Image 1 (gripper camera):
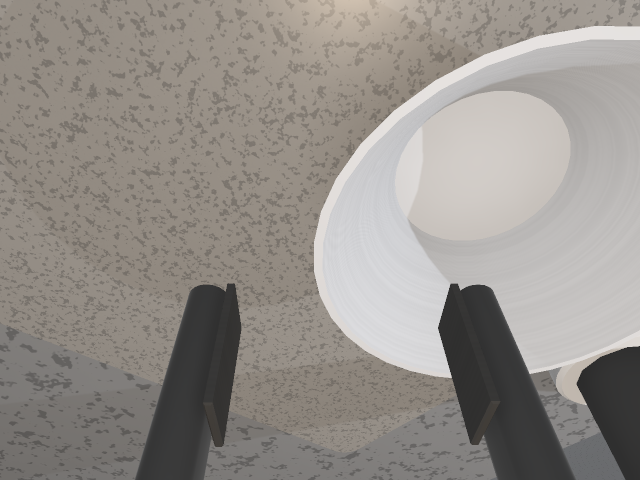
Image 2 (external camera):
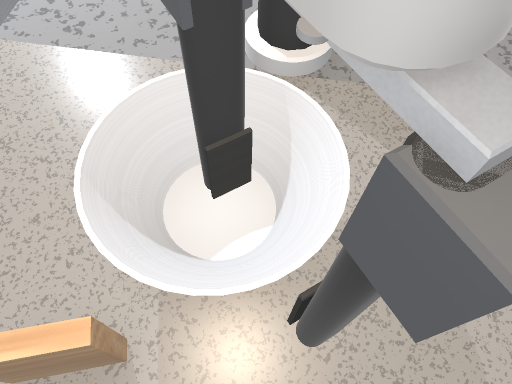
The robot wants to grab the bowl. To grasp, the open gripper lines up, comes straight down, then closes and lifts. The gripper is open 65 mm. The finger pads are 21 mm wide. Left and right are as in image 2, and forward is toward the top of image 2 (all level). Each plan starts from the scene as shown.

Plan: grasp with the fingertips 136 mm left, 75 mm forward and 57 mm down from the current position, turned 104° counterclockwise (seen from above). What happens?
A finger hits the bowl on the way in.

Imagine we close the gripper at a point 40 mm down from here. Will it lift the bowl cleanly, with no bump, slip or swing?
No

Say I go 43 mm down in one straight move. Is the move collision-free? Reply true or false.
true

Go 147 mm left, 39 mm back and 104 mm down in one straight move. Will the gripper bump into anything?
Yes.
